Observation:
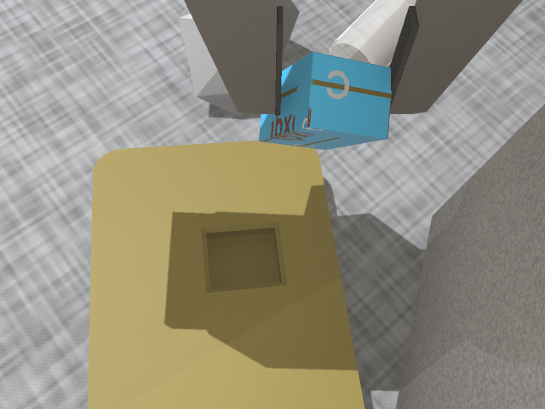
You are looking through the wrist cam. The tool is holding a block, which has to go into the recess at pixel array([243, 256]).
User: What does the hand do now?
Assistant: Swing the block's rear end 20° left and 22° to the far side, pivoting on its tip. Twist it 6° counterclockwise, as seen from its rear end. Shift the block 5.6 mm left and 20.7 mm to the near side. Then guide it straight in.
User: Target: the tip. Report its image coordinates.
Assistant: (294, 117)
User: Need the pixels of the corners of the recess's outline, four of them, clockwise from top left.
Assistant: (206, 231), (275, 225), (282, 281), (210, 288)
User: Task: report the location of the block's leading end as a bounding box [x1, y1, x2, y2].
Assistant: [258, 82, 329, 150]
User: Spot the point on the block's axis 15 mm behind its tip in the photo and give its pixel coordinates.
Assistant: (329, 104)
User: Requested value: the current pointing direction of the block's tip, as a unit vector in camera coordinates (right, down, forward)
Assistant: [-0.35, -0.03, 0.94]
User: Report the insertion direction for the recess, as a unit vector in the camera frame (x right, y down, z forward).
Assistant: [-0.08, 0.40, 0.91]
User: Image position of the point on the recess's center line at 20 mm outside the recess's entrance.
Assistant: (246, 225)
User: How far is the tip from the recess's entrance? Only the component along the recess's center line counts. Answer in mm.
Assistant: 29.8 mm
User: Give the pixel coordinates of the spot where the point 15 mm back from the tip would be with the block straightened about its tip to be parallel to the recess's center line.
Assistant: (306, 67)
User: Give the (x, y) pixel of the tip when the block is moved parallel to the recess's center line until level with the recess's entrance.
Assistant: (279, 183)
